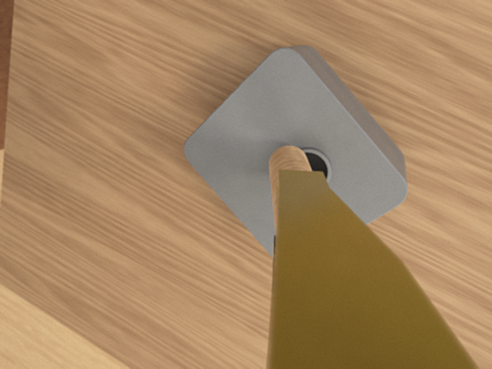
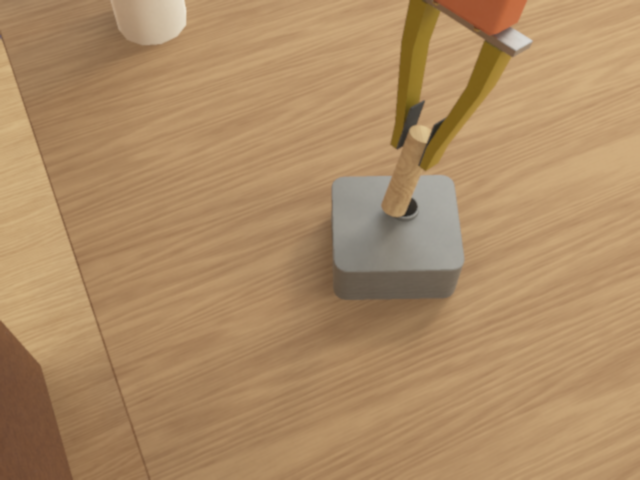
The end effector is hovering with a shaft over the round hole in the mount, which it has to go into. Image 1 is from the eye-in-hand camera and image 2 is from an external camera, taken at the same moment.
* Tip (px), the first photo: (288, 164)
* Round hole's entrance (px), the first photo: (308, 171)
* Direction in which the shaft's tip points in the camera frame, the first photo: [0.02, -0.38, 0.93]
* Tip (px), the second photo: (393, 207)
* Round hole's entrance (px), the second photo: (404, 206)
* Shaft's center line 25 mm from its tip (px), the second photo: (402, 185)
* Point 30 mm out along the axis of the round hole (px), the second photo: (408, 185)
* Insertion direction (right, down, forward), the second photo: [0.01, 0.52, 0.86]
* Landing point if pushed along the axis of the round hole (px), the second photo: (392, 210)
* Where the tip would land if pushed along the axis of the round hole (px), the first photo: (290, 161)

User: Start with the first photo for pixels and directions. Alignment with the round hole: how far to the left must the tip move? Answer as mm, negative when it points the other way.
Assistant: -10

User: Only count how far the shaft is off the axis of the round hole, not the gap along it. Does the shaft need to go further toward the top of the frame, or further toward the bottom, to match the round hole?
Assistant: Further toward the bottom
